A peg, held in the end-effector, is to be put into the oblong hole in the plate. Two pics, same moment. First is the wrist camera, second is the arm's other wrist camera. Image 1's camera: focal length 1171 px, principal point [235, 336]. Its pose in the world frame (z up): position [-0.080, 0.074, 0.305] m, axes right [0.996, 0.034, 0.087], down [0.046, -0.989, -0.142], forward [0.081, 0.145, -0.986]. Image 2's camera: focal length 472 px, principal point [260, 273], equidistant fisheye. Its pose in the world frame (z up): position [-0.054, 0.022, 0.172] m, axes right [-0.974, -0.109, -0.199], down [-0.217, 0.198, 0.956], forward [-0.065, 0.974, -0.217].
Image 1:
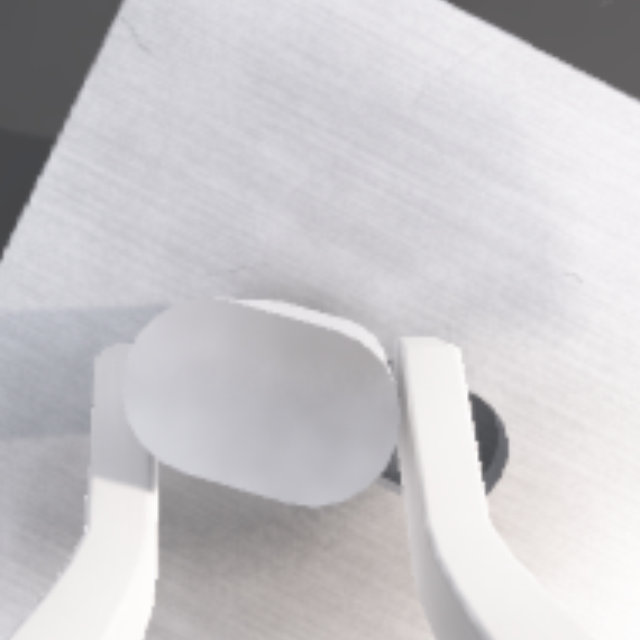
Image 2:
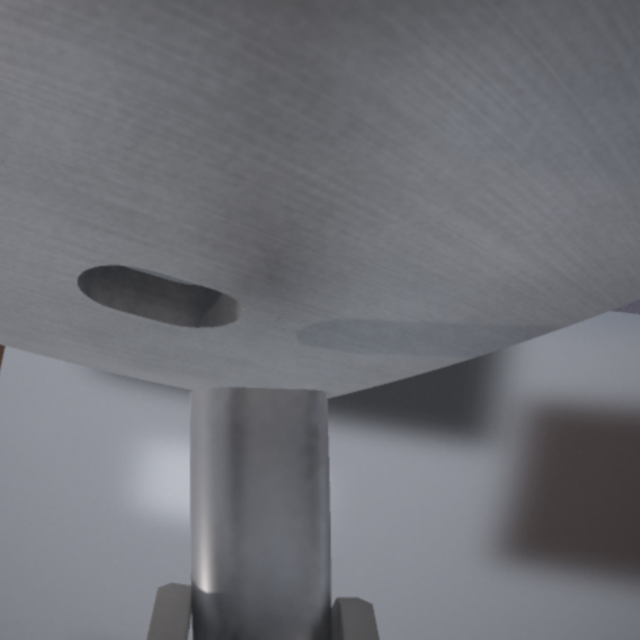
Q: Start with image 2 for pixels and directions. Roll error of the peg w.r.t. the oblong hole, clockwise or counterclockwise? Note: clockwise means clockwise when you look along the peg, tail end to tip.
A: counterclockwise
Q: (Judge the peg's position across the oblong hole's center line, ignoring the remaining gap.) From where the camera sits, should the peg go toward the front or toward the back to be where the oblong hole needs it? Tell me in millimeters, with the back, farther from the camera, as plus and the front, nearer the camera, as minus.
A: -9.6 mm
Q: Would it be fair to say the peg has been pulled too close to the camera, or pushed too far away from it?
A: pushed
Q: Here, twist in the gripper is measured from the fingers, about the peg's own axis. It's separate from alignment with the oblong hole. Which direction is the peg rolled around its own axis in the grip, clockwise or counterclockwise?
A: clockwise
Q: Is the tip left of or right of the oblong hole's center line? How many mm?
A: right, 14.7 mm
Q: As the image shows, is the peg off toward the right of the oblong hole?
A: Yes
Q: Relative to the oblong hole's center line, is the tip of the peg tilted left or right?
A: left
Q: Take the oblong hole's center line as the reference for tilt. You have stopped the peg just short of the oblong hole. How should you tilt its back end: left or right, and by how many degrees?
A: Left, 4.1°
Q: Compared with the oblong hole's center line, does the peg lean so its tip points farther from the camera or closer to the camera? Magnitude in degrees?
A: closer, 4.7°
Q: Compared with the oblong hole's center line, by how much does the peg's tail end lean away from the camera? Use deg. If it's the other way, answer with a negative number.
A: 4.7
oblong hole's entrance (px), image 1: [418, 435]
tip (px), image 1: [300, 365]
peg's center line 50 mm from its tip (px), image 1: [260, 401]
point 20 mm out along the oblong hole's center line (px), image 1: [439, 473]
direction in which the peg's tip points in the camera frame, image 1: [0.11, -0.03, 0.99]
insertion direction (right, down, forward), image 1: [0.04, -0.11, 0.99]
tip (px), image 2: [259, 394]
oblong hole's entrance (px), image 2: [160, 300]
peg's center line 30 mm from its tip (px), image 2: [262, 596]
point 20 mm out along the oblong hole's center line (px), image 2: [141, 454]
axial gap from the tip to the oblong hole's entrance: 9.2 mm
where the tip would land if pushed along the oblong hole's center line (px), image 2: [262, 334]
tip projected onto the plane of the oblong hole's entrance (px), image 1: [299, 354]
